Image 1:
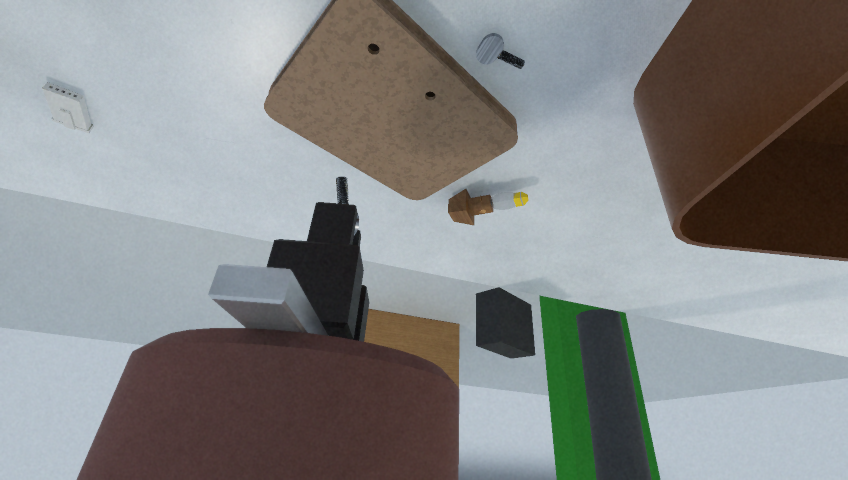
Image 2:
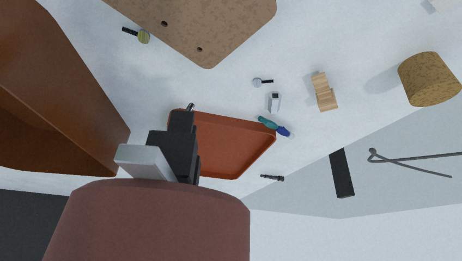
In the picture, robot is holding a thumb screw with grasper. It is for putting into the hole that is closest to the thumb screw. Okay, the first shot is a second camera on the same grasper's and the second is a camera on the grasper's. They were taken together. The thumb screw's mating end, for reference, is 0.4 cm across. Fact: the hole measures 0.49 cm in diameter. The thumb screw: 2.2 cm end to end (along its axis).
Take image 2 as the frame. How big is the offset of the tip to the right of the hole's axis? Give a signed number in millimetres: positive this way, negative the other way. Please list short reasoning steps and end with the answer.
Tip at x=191, y=104, hole at x=199, y=49
Gap along the axis ≈ 62.5 mm
Pushed straight in, it lands at x=203, y=43
Its miss has a component of 2.4 px right
Scale that way ≈ 1.24 px/mm
Offset = 2.4 / 1.24 = 1.9 mm
Answer: 1.9

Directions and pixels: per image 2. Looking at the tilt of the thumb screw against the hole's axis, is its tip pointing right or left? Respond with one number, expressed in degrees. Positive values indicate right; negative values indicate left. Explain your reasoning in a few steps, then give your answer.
Tip at x=191, y=104
10 mm back along its center line: x=186, y=114
If it were straight, that would be at x=189, y=117
The difference has a component of 3.8 px left
At about 1.6 px/mm, that's 3.8 / 1.6 = 2.4 mm
Its back end leans asin(2.4 / 10) = 14° that way, so its tip points right
Answer: 14

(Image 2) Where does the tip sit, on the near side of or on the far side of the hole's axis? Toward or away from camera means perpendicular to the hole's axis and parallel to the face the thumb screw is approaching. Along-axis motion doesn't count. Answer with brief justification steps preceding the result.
Image 2: tip at x=191, y=104, hole at x=199, y=49
Image 1: tip at x=341, y=178, hole at x=373, y=49
Let g be the gap along the axis, d the offset away from image 2's camera, and s the offset to the right in image 2
s ≈ 2.0 mm
In image 2 it looks 34.8 mm out along the axis: 0.65 g + 0.76 d - 0.01 s = 34.8
In image 1 it looks 42.0 mm out along the axis: 0.57 g - 0.82 d + 0.02 s = 42.0
Solving: g = 62.6 mm, d = -7.7 mm
Answer: Near side
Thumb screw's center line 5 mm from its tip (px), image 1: x=342, y=191
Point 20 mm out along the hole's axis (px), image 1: x=367, y=81
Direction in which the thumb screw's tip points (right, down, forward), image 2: [0.23, -0.70, 0.68]
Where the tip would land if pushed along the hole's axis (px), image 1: x=366, y=63
